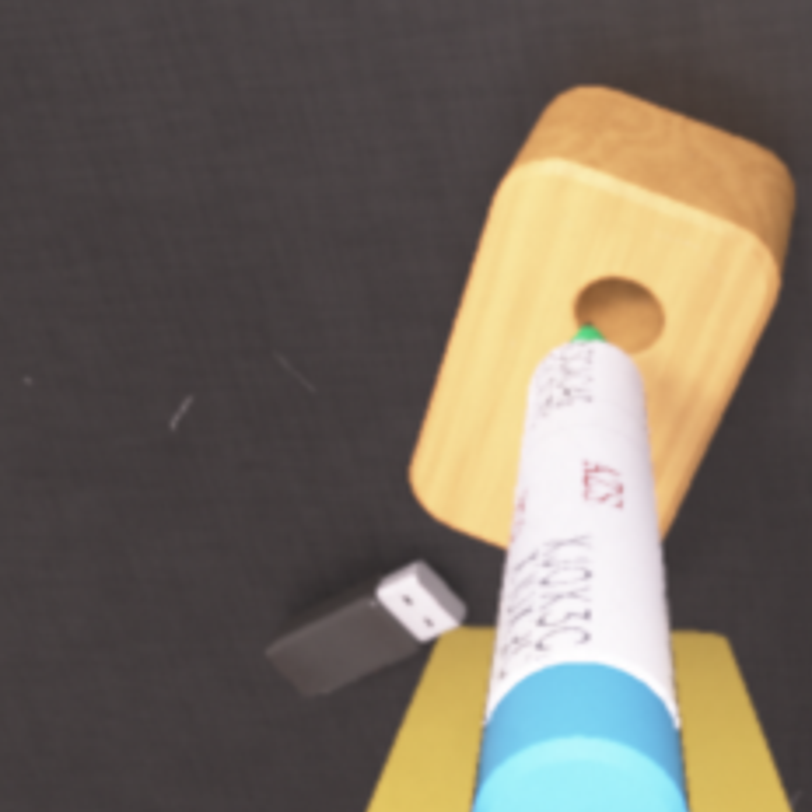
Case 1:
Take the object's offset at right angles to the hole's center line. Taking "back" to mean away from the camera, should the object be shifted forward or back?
back
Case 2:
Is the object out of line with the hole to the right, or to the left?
left
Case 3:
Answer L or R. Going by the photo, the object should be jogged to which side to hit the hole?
R
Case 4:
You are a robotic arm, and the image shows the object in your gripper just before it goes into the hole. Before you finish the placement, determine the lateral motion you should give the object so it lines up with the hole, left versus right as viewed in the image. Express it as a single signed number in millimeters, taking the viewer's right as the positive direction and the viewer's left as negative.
+3.9 mm
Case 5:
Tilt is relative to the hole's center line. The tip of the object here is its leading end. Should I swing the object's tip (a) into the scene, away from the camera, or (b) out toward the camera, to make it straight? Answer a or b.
b
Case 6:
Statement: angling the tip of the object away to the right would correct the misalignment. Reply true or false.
true
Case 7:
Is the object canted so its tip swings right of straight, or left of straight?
Left
